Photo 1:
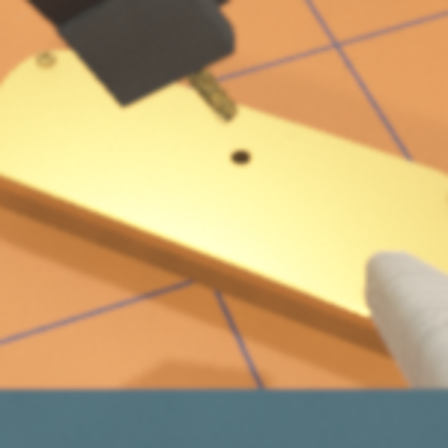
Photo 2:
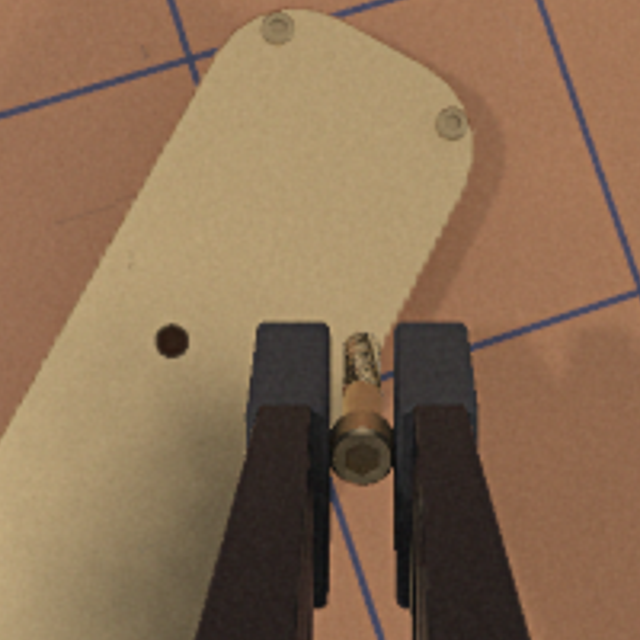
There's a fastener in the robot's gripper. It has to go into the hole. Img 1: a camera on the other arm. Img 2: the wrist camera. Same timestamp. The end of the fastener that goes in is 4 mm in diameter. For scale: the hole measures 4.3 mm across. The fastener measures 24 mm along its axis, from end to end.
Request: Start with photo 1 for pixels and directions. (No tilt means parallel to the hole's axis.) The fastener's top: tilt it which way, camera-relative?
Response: Toward the camera.
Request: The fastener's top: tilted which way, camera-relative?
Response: Away from the camera.
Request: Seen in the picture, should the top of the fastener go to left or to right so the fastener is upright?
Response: right
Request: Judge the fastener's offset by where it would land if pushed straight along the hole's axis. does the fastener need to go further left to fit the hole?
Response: no
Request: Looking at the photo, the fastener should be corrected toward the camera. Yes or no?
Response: No
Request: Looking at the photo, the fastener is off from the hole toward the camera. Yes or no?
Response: Yes
